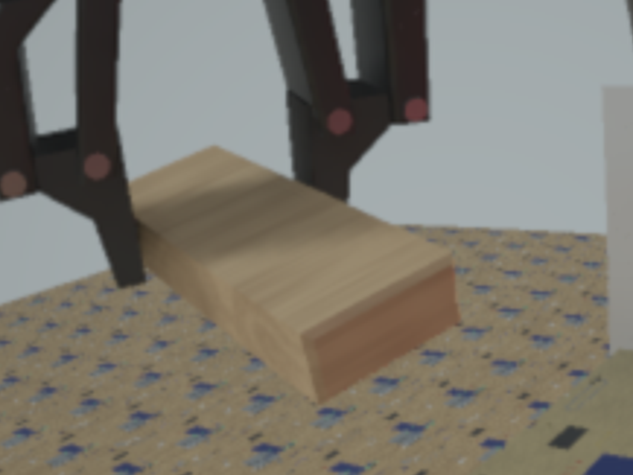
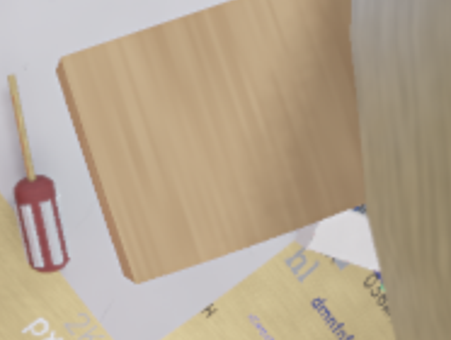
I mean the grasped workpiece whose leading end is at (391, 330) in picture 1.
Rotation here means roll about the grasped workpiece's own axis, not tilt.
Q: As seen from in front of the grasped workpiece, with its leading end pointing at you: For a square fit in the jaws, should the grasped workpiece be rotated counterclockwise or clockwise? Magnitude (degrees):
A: Clockwise, 7.2°
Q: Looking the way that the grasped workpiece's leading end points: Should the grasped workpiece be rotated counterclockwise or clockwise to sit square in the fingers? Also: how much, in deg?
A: Counterclockwise, 7.2°
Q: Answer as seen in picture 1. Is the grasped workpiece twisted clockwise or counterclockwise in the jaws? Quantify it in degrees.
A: Counterclockwise, 7.2°
